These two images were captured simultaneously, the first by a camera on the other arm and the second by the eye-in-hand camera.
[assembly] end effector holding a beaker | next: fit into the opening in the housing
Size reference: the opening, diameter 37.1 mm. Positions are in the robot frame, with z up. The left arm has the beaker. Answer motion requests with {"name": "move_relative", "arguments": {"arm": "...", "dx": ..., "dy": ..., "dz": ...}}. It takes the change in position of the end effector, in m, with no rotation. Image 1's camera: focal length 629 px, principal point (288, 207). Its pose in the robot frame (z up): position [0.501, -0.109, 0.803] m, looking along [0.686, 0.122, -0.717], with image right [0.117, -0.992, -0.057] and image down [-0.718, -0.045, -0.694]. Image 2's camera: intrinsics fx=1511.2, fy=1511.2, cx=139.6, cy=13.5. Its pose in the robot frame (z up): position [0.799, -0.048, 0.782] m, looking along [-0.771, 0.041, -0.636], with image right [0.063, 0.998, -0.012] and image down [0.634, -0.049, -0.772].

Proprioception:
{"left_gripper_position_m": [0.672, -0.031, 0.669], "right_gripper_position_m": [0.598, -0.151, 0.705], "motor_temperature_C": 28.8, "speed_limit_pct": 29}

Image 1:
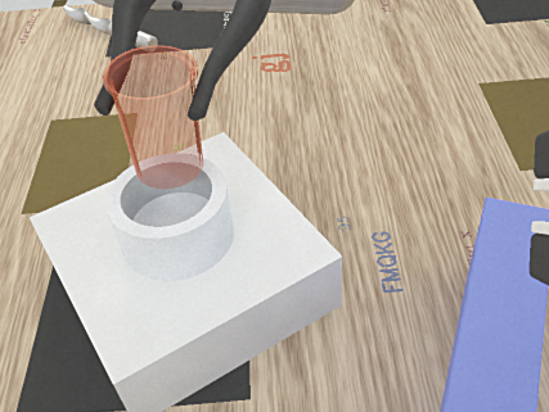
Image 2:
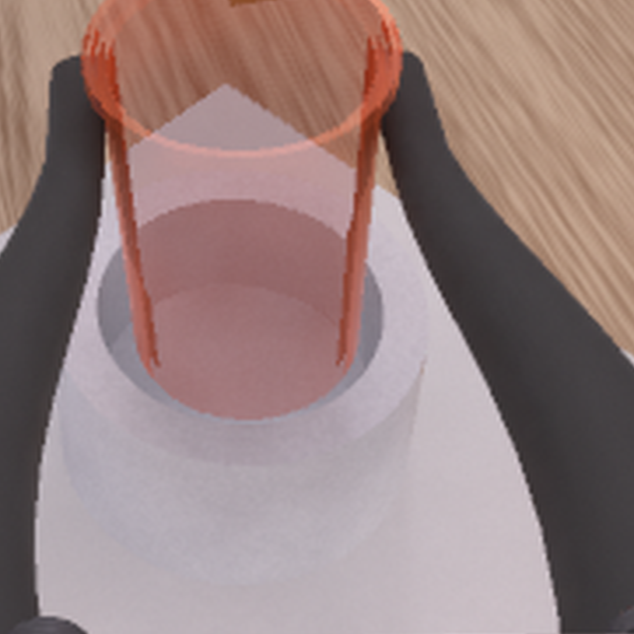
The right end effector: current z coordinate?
0.705 m
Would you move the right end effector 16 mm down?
{"name": "move_relative", "arguments": {"arm": "right", "dx": 0.000, "dy": 0.000, "dz": -0.016}}
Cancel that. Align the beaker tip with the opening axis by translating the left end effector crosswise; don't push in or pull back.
{"name": "move_relative", "arguments": {"arm": "left", "dx": -0.009, "dy": 0.000, "dz": 0.000}}
